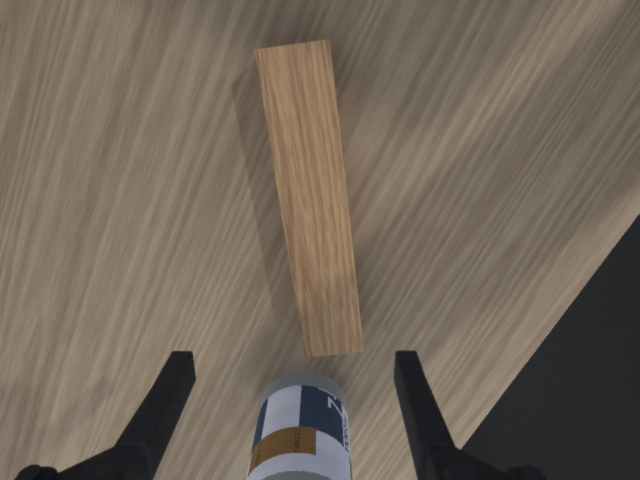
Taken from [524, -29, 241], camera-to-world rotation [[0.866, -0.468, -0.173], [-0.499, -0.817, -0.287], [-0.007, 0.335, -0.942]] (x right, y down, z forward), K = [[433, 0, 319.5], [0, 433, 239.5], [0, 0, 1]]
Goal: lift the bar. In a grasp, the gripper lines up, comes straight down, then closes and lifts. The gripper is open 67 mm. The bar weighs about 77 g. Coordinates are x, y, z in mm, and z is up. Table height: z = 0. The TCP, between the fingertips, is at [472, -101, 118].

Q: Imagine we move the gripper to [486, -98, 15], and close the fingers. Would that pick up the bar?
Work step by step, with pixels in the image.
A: Open fingertips: [263, 236] and [384, 236]
Their height above the table: 15 mm
Way in: clear.
The fingers overlap it by 6 mm from their tips.
Width at the pads: 37 mm
Once gripped, the pads press on it about 5° from head-on.
Weight: about 77 g
Center of mass: [316, 213], 12 mm horizontally from the middle of where it's gripped
The pads can hold that.
Answer: Yes.
